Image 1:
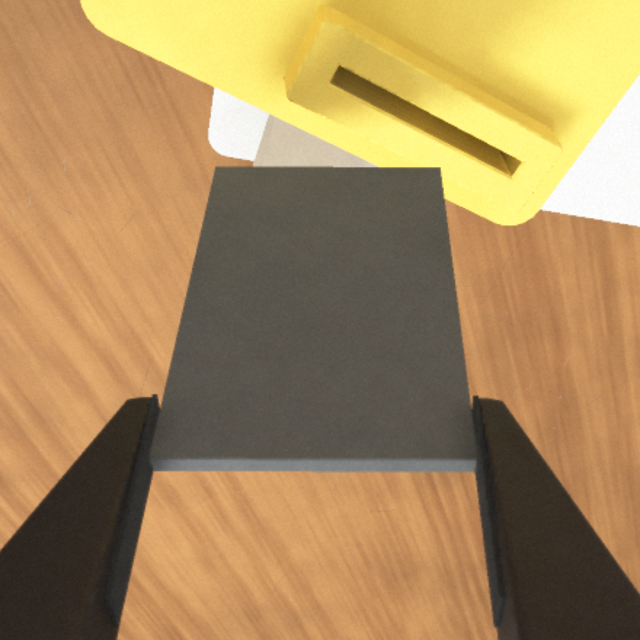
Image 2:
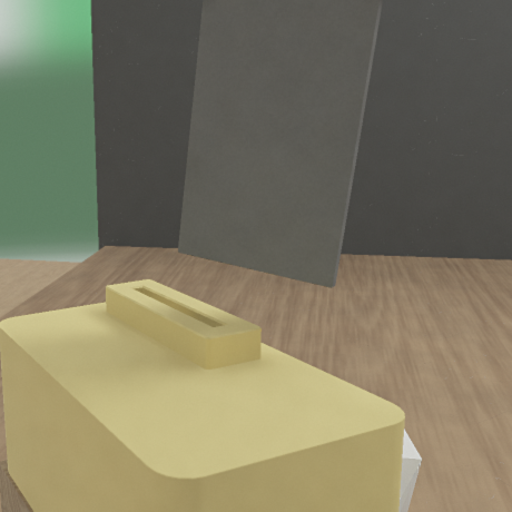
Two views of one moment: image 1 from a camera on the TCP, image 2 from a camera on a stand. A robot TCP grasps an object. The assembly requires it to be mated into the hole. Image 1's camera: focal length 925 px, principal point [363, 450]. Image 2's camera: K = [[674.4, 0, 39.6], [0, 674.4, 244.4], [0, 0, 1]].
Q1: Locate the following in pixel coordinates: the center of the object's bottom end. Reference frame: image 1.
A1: [328, 172]

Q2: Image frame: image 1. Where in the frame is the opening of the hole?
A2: [430, 125]

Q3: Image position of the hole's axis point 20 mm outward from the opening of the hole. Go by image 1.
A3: [448, 171]

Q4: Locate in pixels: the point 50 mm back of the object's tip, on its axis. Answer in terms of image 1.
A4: [320, 330]

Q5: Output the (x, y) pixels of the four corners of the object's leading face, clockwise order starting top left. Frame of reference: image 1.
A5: [215, 165], [440, 167], [439, 179], [217, 178]

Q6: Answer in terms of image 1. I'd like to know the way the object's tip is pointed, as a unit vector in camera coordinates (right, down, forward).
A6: [0.00, -0.70, 0.71]

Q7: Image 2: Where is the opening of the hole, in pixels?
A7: [174, 304]

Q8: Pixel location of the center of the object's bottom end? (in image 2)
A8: [251, 268]

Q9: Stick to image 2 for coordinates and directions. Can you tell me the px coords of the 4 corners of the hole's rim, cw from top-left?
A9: [131, 287], [142, 285], [226, 324], [213, 326]

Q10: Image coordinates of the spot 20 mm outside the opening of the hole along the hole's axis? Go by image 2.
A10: [173, 236]

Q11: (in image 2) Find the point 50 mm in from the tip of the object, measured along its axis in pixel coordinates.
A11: [276, 78]

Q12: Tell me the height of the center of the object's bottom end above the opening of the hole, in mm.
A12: 12.7 mm

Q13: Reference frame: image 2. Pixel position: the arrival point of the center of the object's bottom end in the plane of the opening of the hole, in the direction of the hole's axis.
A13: [250, 313]

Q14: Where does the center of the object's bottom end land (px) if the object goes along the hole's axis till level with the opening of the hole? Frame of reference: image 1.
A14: [323, 142]

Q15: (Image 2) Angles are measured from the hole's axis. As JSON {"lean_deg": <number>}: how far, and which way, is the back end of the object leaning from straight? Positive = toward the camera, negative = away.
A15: {"lean_deg": 2}

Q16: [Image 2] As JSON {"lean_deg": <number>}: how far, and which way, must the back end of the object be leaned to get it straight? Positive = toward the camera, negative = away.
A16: {"lean_deg": -2}

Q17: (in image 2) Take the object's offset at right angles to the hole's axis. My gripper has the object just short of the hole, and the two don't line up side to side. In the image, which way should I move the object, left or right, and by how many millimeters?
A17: Left, 20.9 mm

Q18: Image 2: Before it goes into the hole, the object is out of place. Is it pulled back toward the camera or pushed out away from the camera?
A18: Pulled back

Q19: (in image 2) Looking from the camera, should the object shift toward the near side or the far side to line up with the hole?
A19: Far side

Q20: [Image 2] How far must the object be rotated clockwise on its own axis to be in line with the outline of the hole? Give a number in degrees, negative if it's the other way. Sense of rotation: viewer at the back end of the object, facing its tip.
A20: +29

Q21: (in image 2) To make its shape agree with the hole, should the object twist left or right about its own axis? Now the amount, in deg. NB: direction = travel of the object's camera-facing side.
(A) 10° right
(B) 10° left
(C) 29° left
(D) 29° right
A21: C

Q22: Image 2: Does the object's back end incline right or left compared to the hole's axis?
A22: right
